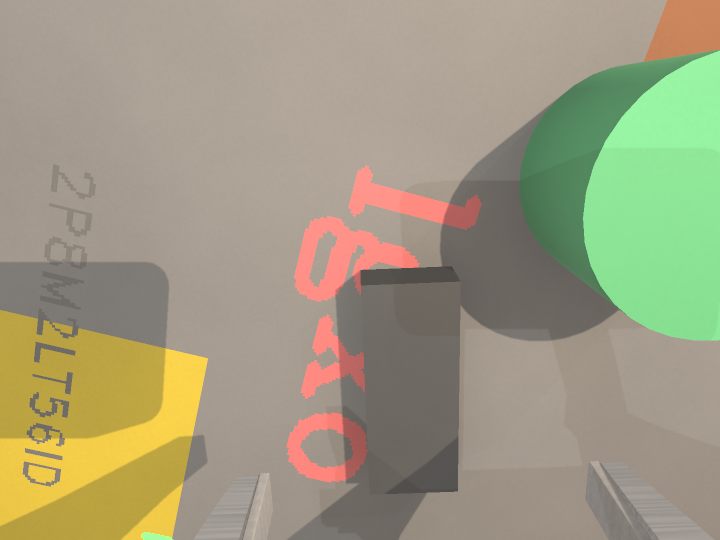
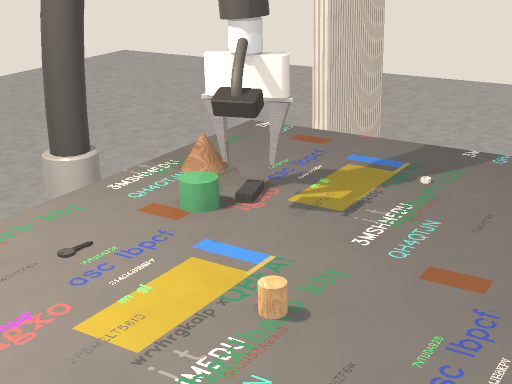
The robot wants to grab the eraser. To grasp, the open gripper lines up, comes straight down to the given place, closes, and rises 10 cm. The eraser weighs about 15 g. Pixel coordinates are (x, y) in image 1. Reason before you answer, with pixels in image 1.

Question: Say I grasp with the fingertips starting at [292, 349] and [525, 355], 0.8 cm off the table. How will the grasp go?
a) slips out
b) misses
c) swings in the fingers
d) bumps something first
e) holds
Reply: Way in: clear.
The fingers overlap it by 0.6 cm from their tips.
Width at the pads: 2.4 cm
Once gripped, the pads press on it head-on.
Weight: about 15 g
Center of mass: [409, 382], 0.9 cm horizontally from the middle of where it's gripped
The pads can hold that.
Answer: e
